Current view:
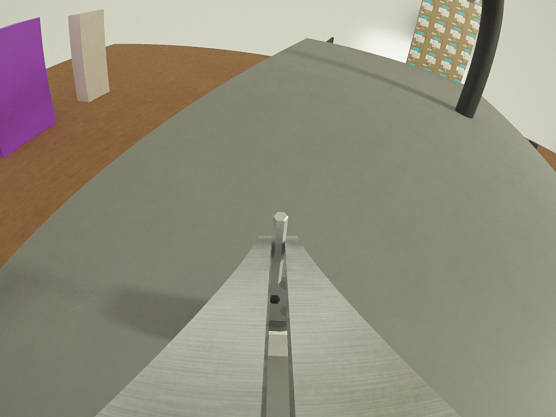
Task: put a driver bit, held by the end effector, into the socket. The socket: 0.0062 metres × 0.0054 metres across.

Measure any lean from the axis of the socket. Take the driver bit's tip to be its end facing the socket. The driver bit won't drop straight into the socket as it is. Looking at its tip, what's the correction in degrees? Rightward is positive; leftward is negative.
-4°
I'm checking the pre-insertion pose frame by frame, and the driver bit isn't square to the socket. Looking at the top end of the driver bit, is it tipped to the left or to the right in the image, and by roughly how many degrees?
To the left, about 4°
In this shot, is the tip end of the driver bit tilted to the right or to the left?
It's tilted to the right.
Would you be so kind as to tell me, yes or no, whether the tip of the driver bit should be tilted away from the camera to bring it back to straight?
No
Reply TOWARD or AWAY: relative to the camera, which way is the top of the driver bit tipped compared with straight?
TOWARD
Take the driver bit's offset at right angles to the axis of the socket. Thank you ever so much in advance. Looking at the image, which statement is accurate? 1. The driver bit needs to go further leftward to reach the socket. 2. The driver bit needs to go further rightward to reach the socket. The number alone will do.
2
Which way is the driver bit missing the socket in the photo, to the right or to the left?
It's missing it to the left.
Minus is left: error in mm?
-1.7 mm
